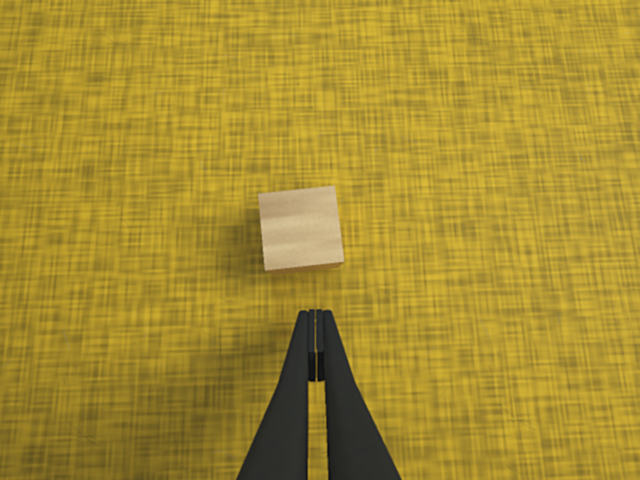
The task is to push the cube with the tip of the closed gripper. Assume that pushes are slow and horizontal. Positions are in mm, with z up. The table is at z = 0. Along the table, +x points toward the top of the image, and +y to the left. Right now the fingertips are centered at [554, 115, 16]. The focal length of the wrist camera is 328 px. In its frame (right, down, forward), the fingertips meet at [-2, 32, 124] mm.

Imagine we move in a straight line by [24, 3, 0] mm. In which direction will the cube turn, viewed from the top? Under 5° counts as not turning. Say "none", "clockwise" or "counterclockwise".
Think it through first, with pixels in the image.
The push goes from [315, 323] to [307, 260].
In the image, it goes mostly up.
The center of mass is at [302, 234].
The push's line passes through the center of mass.
Pushing up, through the center of mass, slides it with almost no turn.
Answer: none

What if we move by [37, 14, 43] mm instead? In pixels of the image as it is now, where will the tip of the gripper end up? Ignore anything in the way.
[264, 197]

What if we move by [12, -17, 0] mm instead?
[359, 291]
